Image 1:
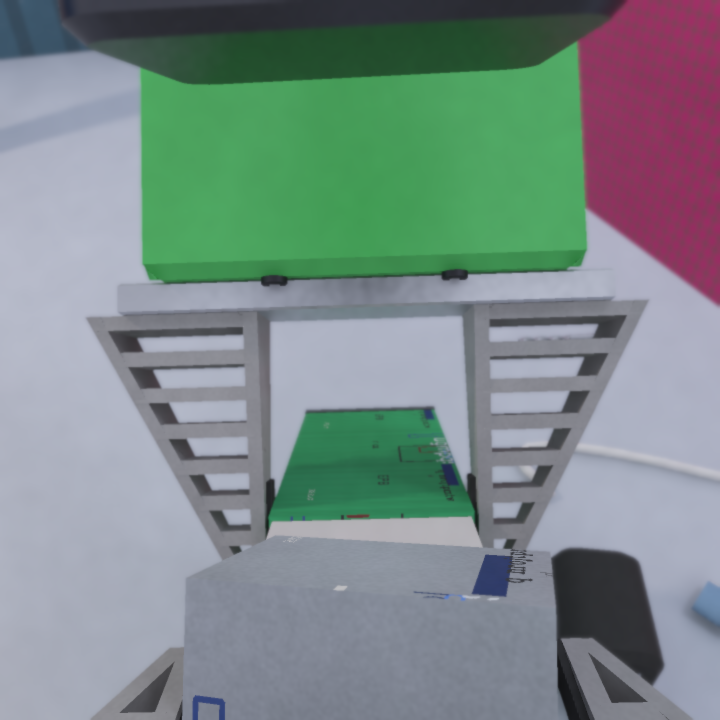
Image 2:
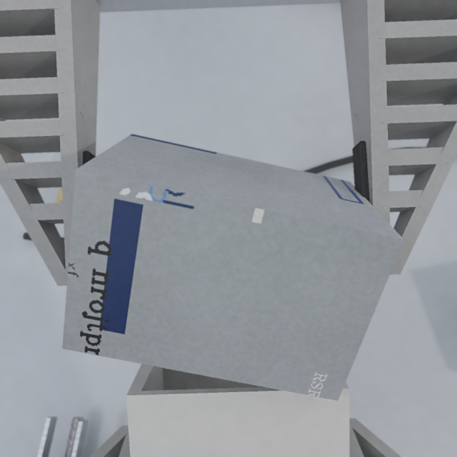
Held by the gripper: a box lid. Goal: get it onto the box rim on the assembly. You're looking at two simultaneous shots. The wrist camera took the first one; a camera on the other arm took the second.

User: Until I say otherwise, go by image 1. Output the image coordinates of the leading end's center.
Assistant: (405, 637)
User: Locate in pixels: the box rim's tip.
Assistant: (373, 621)
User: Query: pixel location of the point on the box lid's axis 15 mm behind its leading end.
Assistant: (383, 676)
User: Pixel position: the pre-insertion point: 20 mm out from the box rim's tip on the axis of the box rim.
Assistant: (375, 705)
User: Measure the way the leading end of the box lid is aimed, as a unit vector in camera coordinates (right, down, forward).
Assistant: [0.26, 0.08, 0.96]
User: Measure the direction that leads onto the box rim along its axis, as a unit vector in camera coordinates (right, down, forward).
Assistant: [0.01, -0.18, 0.98]
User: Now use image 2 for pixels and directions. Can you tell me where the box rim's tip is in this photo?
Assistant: (236, 361)
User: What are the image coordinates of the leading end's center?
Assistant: (208, 322)
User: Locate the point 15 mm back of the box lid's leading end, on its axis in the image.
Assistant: (225, 251)
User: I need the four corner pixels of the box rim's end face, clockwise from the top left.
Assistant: (152, 341), (319, 336), (349, 388), (126, 395)
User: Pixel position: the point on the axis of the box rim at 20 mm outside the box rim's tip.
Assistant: (233, 262)
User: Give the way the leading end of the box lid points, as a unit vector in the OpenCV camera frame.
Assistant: [-0.21, 0.91, 0.37]
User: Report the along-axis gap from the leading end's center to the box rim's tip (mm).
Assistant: 9
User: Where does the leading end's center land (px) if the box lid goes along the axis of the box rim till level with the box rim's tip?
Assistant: (210, 369)
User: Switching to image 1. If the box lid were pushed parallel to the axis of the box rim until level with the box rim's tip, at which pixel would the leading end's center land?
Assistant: (402, 603)
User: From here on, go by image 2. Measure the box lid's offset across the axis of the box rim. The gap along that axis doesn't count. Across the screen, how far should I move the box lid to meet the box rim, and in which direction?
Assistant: 5 mm to the right
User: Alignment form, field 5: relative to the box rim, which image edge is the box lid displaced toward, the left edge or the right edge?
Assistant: Left edge
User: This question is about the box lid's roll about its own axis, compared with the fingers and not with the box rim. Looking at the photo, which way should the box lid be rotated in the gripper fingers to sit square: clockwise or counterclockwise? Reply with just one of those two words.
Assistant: counterclockwise
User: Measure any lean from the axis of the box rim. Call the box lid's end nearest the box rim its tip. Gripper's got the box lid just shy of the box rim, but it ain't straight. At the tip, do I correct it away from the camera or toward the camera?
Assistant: Toward
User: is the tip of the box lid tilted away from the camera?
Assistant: yes
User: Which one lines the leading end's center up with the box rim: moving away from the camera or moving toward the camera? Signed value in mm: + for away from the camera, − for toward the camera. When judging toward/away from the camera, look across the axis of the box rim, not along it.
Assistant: 3
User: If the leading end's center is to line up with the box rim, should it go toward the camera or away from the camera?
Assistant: away
